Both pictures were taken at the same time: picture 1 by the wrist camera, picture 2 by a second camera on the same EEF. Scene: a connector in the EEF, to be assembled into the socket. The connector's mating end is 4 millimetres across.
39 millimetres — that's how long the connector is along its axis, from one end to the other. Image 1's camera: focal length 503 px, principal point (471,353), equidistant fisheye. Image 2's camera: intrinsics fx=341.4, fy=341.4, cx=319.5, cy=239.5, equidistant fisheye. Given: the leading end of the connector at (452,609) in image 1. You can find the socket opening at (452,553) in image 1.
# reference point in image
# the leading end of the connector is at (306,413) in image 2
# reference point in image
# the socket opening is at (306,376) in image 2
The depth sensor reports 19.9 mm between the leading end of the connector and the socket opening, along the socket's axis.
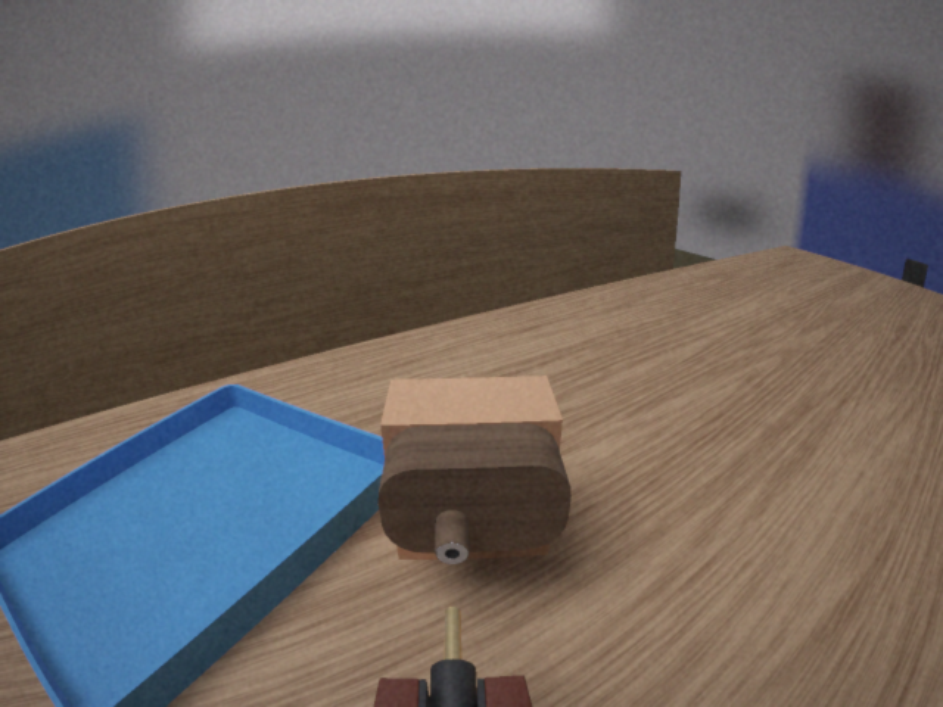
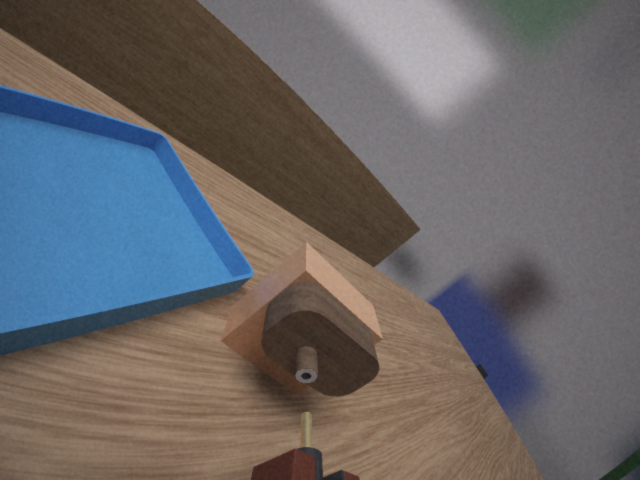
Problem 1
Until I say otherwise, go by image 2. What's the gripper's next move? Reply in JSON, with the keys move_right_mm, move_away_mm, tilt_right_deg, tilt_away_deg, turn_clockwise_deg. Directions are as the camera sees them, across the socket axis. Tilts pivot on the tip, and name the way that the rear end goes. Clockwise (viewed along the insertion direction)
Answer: {"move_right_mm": 0.0, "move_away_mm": 0.0, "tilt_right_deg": 0, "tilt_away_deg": 0, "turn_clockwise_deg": 0}
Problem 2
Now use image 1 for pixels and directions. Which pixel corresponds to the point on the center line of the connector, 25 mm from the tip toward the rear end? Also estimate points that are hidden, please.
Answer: (453,695)
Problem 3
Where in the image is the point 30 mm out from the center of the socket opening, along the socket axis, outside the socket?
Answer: (453,642)
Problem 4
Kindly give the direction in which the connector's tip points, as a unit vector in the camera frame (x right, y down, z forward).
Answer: [-0.03, -0.41, 0.91]
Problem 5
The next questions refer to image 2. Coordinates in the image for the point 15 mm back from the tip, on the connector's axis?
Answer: (306,447)
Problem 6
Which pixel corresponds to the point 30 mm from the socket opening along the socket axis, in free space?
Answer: (306,435)
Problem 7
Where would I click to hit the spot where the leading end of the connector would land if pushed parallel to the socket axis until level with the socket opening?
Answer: (306,376)
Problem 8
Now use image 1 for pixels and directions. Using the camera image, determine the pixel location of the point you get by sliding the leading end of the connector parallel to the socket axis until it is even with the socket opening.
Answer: (452,553)
